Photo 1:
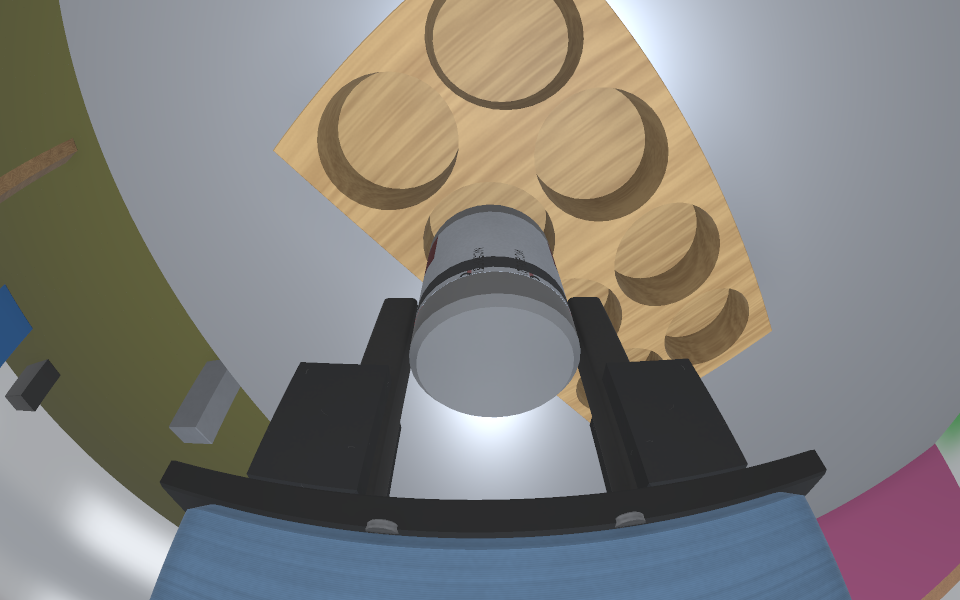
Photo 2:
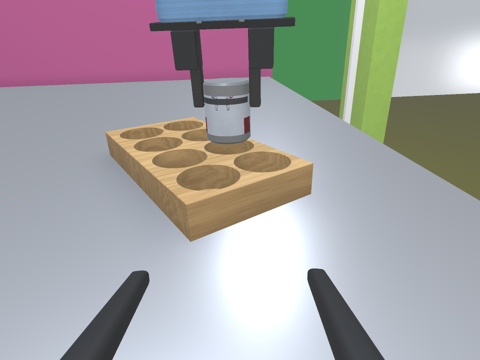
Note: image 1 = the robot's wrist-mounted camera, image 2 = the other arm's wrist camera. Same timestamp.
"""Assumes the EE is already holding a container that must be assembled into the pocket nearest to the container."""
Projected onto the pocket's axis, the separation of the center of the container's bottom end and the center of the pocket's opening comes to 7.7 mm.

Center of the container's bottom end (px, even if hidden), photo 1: (489, 258)
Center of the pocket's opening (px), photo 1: (489, 244)
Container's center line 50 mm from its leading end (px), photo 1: (495, 359)
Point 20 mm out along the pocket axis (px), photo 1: (490, 273)
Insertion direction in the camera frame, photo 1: [0.00, -0.59, 0.81]
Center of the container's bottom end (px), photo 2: (228, 138)
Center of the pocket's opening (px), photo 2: (229, 146)
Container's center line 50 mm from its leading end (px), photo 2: (226, 84)
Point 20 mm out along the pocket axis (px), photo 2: (228, 125)
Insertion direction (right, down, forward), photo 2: [0.03, 0.91, 0.42]
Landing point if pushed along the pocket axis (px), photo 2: (229, 145)
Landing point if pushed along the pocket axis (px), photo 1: (489, 247)
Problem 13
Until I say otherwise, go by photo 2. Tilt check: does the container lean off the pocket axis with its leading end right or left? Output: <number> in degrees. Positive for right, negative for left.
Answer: 0
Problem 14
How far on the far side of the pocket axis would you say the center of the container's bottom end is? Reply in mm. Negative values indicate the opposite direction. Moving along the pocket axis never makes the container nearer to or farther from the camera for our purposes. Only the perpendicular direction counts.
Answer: 1.2
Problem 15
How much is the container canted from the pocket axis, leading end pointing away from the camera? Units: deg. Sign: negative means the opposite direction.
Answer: 0
